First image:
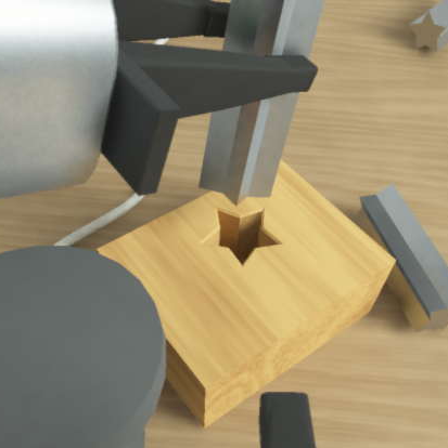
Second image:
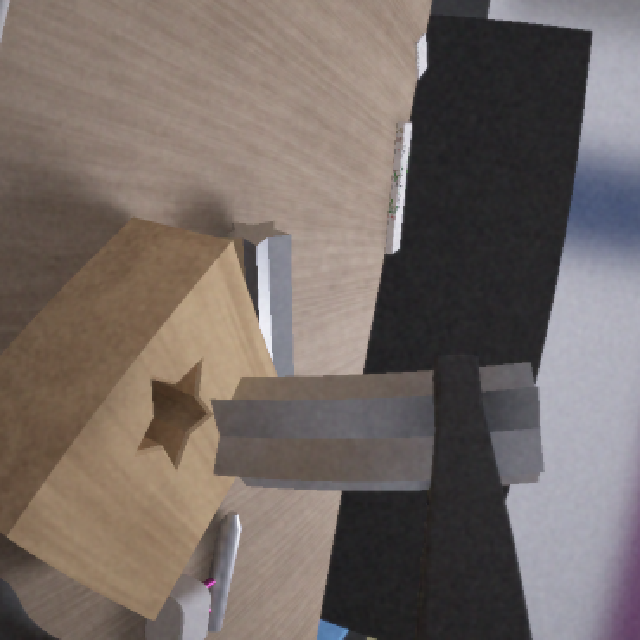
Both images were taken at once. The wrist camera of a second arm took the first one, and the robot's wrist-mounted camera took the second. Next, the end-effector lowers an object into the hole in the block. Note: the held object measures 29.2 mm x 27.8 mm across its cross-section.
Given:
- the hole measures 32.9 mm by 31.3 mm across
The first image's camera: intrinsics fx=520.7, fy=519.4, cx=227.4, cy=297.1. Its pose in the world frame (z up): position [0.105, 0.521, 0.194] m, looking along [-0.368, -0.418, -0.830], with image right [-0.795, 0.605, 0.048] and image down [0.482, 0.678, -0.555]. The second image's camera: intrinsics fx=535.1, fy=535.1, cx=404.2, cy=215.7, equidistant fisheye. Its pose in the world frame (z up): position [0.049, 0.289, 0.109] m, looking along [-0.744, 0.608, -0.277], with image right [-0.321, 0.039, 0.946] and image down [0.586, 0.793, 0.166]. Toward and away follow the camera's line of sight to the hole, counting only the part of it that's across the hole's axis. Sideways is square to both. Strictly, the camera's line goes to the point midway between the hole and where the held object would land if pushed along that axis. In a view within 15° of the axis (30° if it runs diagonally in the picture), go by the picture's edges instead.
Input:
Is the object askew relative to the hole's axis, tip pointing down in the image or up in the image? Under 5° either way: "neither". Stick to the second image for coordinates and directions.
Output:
Down
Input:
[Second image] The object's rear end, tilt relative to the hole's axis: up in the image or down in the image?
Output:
Up
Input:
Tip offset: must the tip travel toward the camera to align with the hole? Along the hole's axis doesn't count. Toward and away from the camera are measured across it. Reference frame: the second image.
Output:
No
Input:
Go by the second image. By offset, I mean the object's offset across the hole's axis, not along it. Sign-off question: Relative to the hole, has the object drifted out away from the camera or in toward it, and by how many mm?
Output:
In toward the camera, 6.3 mm
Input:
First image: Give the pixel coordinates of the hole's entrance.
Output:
[240, 232]
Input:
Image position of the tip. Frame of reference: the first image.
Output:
[233, 186]
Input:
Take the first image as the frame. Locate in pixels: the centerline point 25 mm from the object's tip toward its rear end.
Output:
[247, 127]
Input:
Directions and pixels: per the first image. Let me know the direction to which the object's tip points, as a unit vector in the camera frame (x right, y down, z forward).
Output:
[-0.19, 0.75, 0.64]
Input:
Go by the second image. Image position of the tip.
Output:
[235, 433]
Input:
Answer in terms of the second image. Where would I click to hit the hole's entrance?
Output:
[176, 416]
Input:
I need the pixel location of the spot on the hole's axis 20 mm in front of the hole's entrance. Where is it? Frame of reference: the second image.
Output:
[235, 441]
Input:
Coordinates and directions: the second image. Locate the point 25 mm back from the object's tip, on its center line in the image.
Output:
[329, 435]
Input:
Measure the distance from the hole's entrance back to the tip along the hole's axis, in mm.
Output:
22.5 mm
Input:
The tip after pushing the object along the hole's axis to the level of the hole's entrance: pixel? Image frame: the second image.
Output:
[167, 404]
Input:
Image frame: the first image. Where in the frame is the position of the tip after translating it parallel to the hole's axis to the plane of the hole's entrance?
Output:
[230, 223]
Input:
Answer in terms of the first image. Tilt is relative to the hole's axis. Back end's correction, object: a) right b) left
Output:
b
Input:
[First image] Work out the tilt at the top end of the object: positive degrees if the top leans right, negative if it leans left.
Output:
+7°
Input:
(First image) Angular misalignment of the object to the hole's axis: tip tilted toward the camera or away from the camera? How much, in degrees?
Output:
Toward, 16°
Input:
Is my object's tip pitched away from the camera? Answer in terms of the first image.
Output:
No.
